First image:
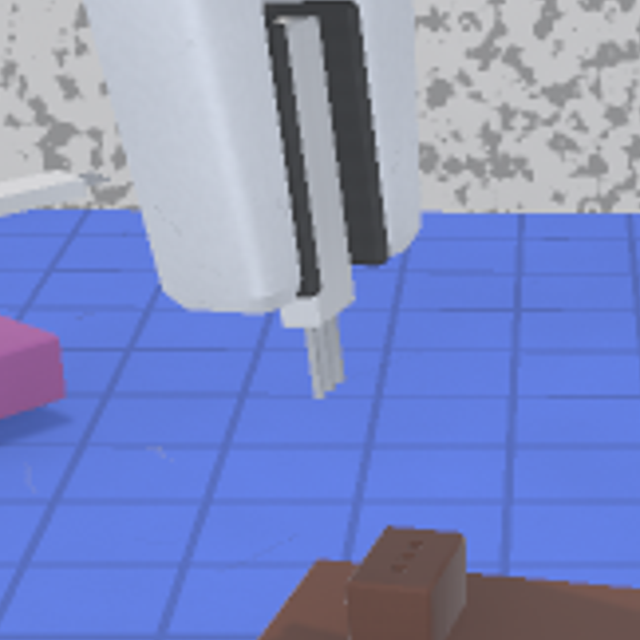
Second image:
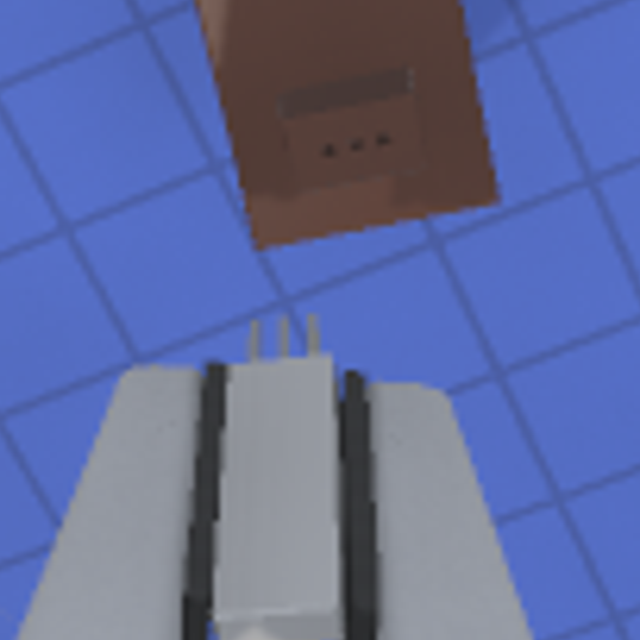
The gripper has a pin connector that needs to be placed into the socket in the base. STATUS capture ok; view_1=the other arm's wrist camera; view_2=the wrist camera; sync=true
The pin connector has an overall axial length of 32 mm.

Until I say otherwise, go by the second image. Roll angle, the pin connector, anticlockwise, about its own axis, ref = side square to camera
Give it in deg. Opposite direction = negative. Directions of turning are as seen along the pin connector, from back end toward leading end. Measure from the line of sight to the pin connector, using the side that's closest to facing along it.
10

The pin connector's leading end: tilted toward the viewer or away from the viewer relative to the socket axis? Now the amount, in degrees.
6° toward

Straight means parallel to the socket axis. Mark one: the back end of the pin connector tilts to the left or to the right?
left

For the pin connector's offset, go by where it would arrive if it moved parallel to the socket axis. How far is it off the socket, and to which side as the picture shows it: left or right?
7.6 mm to the left

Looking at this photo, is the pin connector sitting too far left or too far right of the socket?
It's sitting too far left.

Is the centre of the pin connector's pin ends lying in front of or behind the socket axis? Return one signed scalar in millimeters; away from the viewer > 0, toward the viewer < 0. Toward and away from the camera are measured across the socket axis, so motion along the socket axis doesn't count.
10.3

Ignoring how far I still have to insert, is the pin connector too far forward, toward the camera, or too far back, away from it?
It's too far back.
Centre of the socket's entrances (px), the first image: [406, 556]
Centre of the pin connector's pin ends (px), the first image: [330, 389]
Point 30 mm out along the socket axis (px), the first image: [393, 220]
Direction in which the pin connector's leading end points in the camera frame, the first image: [0.07, 0.90, 0.43]
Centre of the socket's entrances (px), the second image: [356, 146]
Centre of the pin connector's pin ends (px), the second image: [284, 320]
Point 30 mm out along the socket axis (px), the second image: [382, 332]
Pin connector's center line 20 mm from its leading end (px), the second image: [281, 498]
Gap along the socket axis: 11.5 mm
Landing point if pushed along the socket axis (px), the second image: [282, 251]
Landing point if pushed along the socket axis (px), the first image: [336, 507]

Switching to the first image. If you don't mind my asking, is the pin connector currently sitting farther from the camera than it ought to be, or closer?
farther

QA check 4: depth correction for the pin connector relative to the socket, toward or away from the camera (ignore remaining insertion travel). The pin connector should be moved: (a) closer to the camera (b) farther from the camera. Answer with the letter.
a
